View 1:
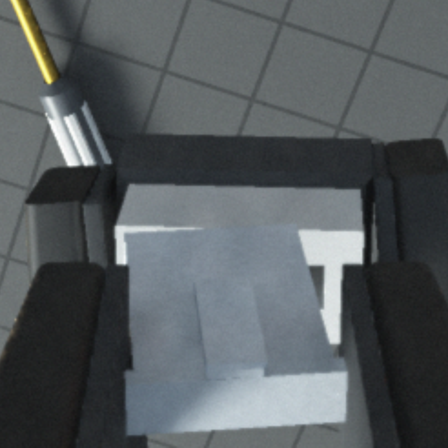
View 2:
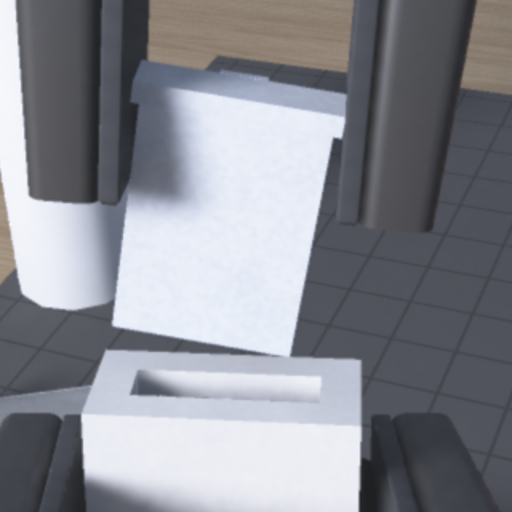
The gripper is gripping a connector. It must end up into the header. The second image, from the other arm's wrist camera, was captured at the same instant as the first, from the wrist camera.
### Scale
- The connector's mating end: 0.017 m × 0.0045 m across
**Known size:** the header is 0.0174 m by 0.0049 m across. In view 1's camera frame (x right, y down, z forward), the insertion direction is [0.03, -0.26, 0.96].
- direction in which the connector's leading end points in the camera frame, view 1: [-0.13, -0.37, 0.92]
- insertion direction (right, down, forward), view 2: [0.01, 0.93, 0.36]
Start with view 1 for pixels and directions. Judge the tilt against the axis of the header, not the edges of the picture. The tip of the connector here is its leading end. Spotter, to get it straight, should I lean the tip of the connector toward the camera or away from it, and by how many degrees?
Away from the camera, 5.2°
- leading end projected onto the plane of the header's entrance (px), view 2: [203, 357]
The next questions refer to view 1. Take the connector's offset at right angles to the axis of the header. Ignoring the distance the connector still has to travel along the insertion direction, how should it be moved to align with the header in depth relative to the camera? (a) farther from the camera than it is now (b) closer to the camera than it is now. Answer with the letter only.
a
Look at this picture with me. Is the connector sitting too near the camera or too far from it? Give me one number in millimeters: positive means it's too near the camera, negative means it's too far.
+5.1 mm
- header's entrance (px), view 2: [226, 386]
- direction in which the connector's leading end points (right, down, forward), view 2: [-0.14, 0.87, 0.47]
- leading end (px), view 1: [210, 246]
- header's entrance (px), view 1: [238, 285]
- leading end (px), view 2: [203, 330]
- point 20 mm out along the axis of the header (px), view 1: [227, 383]
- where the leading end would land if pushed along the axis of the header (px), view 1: [212, 234]
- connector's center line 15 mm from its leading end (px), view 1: [225, 331]
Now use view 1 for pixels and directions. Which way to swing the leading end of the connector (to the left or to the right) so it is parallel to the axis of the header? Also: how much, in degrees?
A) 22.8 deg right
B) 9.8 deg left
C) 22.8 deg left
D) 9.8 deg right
D
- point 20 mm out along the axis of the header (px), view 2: [224, 184]
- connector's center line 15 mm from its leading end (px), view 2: [224, 194]
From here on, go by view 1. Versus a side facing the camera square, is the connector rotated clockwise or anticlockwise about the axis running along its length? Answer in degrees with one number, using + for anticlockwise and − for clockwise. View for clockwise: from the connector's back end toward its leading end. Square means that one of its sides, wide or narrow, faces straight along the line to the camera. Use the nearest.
-8.8
